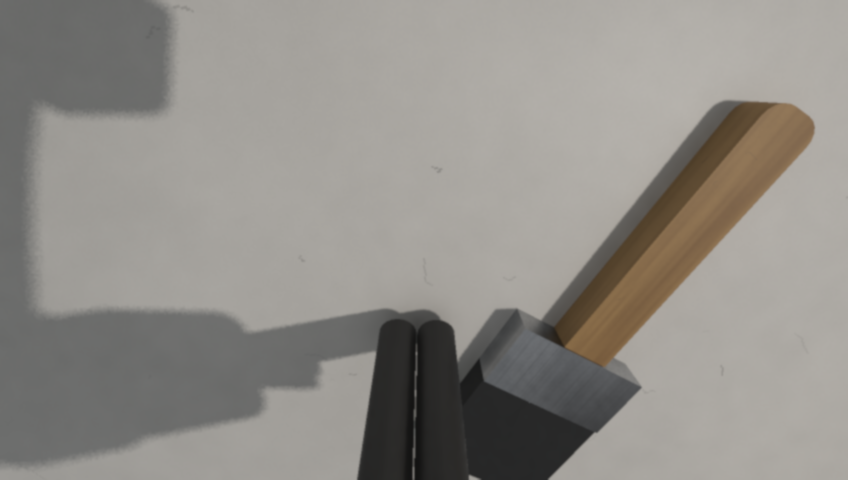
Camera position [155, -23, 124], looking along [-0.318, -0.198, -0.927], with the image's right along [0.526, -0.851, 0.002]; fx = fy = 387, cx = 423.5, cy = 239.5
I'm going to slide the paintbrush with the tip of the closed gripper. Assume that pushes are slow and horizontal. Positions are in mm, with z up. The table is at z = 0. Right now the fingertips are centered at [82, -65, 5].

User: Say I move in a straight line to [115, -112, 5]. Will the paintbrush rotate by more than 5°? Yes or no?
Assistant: Yes
